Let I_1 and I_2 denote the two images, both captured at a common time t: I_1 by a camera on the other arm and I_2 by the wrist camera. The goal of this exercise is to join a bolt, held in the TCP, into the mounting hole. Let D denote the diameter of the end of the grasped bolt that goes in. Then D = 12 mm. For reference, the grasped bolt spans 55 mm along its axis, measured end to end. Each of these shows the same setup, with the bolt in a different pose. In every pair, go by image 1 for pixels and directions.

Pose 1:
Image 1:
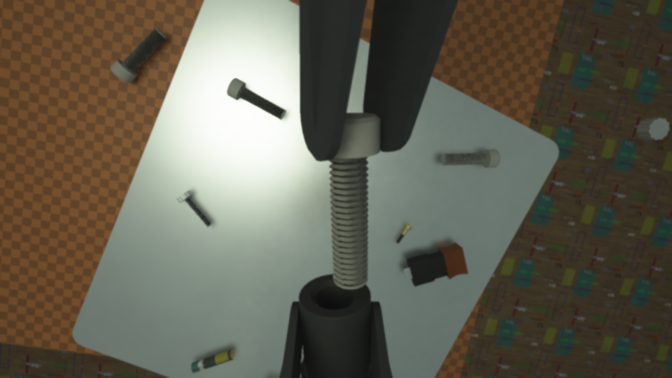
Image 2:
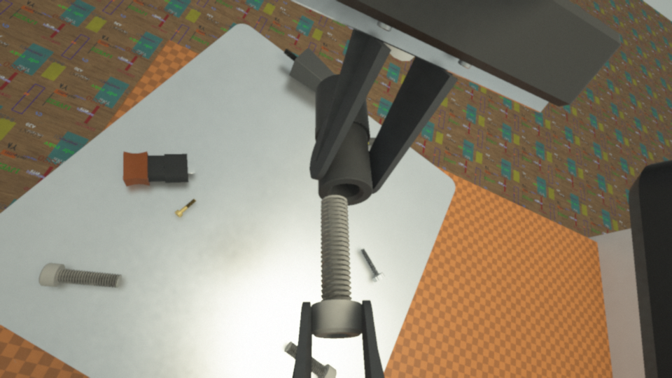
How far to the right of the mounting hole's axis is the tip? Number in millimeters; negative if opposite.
6
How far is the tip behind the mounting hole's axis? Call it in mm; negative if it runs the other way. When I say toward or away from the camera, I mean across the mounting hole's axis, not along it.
1
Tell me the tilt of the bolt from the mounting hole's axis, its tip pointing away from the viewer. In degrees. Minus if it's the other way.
0
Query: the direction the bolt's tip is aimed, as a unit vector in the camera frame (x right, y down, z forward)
[0.03, 0.95, 0.32]

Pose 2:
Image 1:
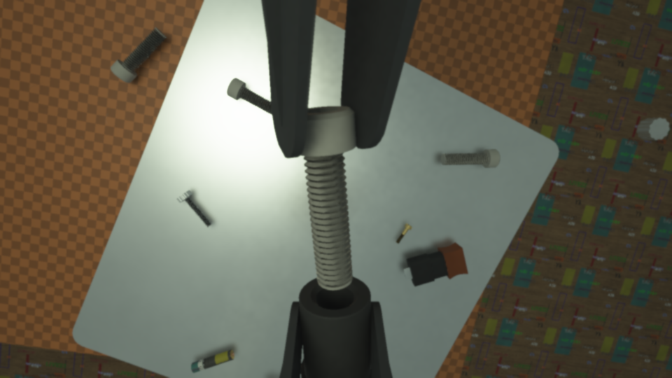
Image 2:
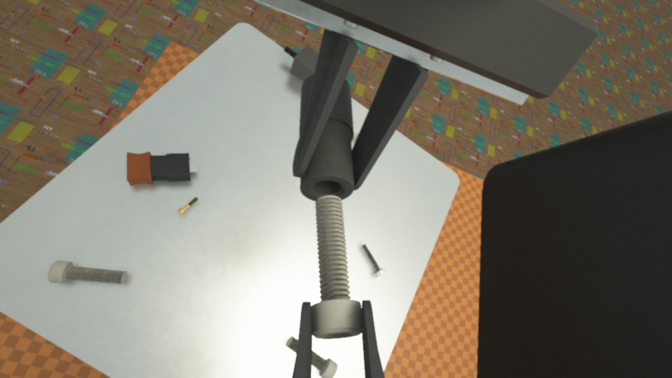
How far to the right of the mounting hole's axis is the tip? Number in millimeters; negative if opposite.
0
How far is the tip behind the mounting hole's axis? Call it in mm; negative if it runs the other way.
-3
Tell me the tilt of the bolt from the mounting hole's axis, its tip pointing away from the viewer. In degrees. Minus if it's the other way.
2
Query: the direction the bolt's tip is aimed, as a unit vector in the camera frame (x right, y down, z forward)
[0.07, 0.93, 0.35]

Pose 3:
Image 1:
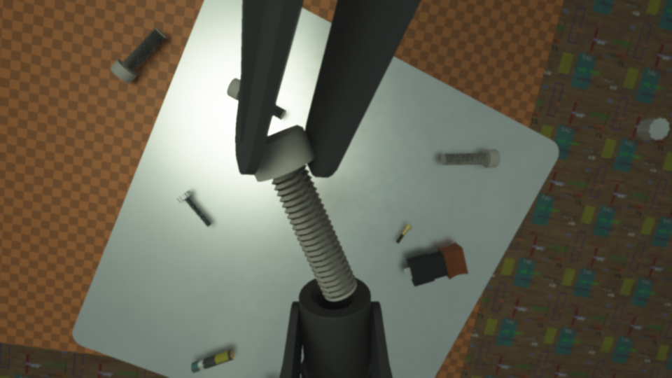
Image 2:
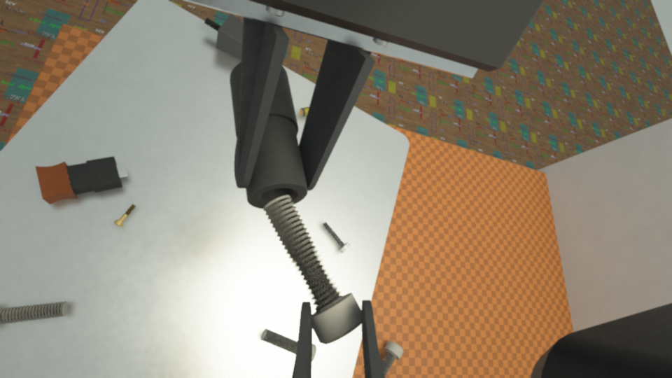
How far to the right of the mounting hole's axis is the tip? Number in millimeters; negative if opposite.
2
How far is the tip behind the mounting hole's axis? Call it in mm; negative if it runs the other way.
-3
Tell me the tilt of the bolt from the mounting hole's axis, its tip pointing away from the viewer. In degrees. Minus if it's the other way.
-3
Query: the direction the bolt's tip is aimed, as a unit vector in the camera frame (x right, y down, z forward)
[0.37, 0.89, 0.26]

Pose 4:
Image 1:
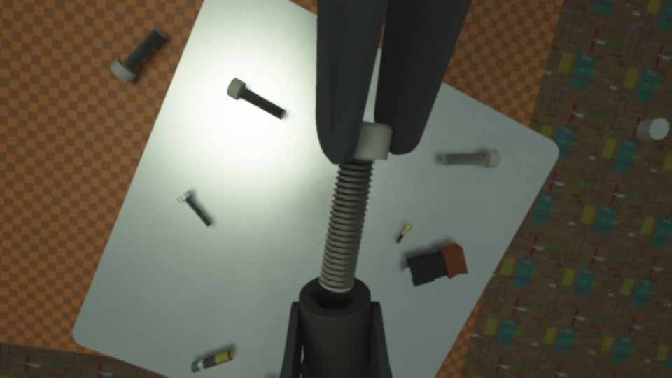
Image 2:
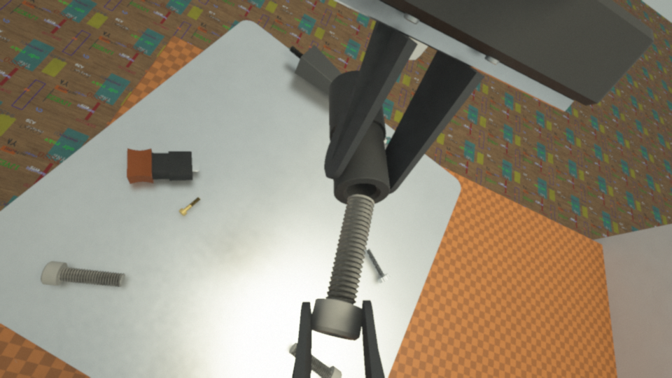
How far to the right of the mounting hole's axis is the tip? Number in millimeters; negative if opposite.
1
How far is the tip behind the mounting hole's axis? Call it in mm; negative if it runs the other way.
0
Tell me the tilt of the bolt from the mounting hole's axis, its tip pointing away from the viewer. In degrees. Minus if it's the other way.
-8
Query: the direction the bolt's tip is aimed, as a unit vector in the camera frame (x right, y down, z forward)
[-0.16, 0.97, 0.17]
